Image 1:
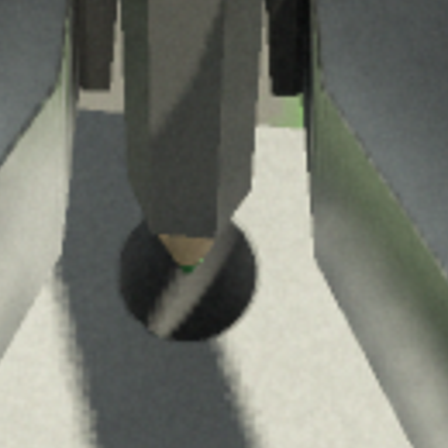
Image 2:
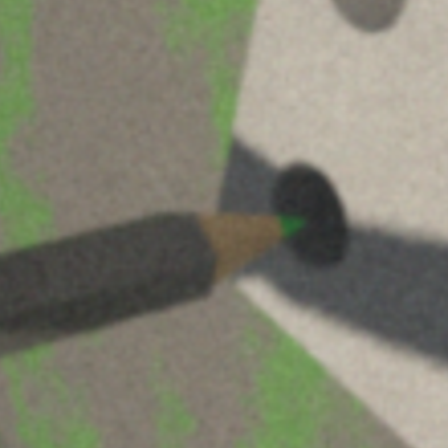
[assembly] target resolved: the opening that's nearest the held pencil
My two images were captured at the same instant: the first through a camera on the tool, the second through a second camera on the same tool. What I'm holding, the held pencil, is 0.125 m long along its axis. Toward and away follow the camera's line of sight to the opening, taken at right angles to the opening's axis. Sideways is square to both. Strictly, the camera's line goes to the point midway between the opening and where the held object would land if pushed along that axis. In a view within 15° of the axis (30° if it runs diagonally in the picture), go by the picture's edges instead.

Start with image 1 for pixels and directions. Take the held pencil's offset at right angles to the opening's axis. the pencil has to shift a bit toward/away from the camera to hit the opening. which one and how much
away, 0.7 mm
